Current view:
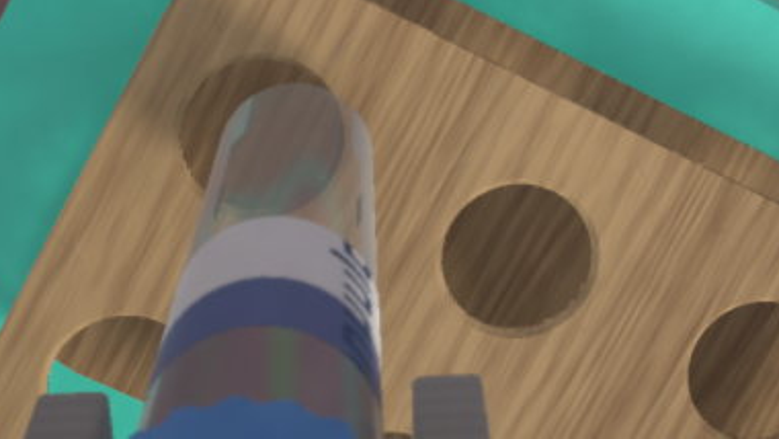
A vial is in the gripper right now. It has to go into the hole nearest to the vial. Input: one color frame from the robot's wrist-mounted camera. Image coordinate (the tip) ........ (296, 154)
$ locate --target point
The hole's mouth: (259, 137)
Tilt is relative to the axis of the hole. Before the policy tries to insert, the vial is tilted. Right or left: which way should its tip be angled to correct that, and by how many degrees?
Left, 2 degrees
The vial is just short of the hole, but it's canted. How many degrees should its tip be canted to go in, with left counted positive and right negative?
+2°
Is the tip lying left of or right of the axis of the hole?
Right
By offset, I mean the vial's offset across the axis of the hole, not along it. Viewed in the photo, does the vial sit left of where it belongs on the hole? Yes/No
No
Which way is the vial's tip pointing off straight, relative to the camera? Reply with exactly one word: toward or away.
toward
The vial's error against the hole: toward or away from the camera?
Away
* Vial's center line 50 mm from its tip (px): (273, 336)
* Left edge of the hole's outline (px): (179, 131)
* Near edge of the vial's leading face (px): (302, 88)
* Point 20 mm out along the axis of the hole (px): (251, 187)
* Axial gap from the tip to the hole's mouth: 3 mm
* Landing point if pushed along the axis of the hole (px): (296, 147)
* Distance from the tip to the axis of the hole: 6 mm
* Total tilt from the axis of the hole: 3°
